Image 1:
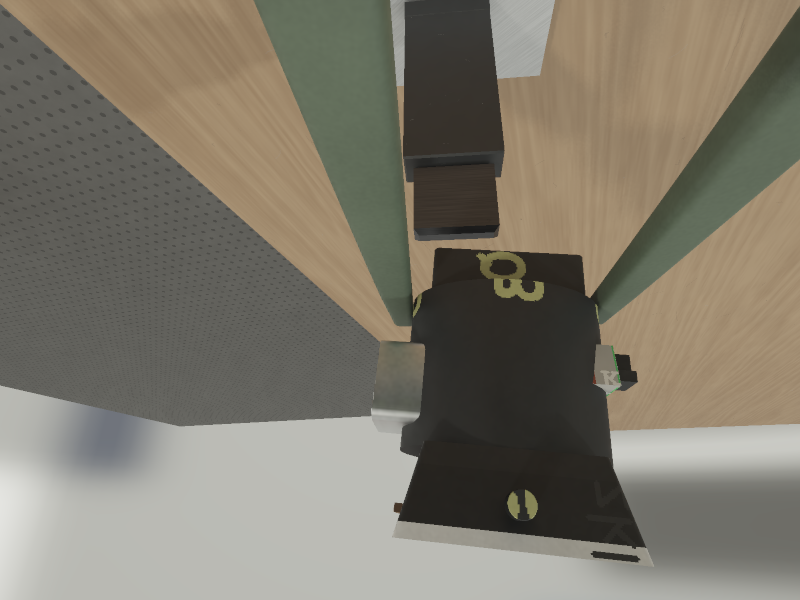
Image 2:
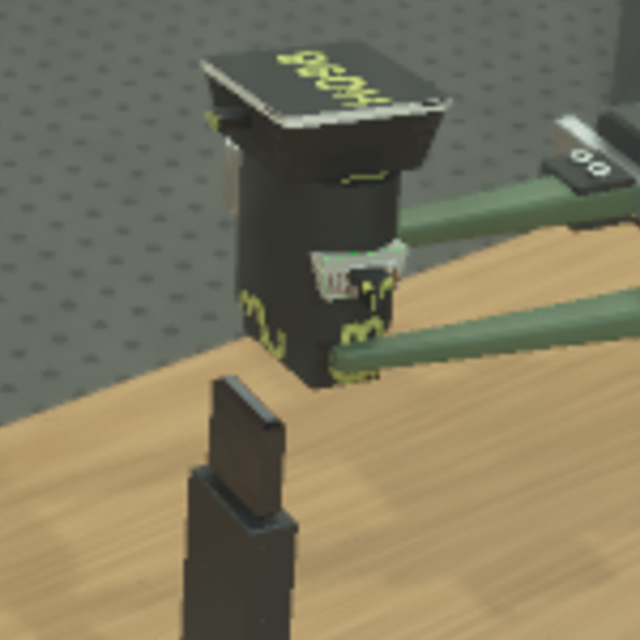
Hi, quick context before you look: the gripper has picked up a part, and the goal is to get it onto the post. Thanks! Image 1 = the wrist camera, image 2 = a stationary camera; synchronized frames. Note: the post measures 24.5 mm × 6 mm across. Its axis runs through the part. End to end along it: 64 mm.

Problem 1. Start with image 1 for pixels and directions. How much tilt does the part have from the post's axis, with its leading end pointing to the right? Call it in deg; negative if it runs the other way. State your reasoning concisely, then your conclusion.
Leading end at (503, 268)
50 mm back along its center line: (503, 474)
If it were straight, that would be at (522, 475)
The difference has a component of 19.2 px to the left
At about 4.88 px/mm, that's 19.2 / 4.88 = 3.9 mm
Its back end leans asin(3.9 / 50) = 4° that way, so its leading end points to the right
So: +4
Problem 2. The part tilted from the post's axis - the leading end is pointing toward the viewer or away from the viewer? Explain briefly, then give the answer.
If it were straight, the part would be seen about 62° from end-on
It's seen about 60° from end-on
Its back end leans 62 - 60 = 2° toward the viewer, so its leading end points away from the viewer
So: Away
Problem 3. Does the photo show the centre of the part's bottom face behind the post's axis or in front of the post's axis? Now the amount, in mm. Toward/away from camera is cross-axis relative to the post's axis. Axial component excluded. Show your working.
Image 1: leading end at (503, 268), post at (456, 236)
Image 2: leading end at (309, 353), post at (249, 397)
Let g be the gap along the axis, d the offset away from image 1's camera, and s the offset to the right in image 1
s ≈ 11.9 mm
In image 1 it looks 8.7 mm out along the axis: 0.84 g + 0.54 d - 0.03 s = 8.7
In image 2 it looks 10.4 mm out along the axis: 0.87 g - 0.28 d - 0.41 s = 10.4
Solving: g = 15.3 mm, d = -7.0 mm
So: In front, 7.0 mm
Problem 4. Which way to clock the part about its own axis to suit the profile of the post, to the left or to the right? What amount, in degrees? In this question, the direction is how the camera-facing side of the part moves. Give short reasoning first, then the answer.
Across its leading end, its midline runs from (434, 264) to (573, 272)
Matched to the post, that would run from (434, 265) to (574, 270)
So it's rolled about 2° to the right
So: Left, 2 deg
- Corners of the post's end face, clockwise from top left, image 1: (418, 235), (494, 232), (493, 238), (419, 241)
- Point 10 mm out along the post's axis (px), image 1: (457, 267)
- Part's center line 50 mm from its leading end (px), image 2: (321, 138)
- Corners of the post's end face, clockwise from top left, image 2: (221, 376), (233, 374), (277, 418), (265, 421)
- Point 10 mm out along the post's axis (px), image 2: (251, 358)
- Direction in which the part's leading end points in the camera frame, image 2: [-0.04, 0.92, 0.39]
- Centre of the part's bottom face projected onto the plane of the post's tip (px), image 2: (305, 414)
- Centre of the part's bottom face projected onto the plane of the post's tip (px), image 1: (498, 218)
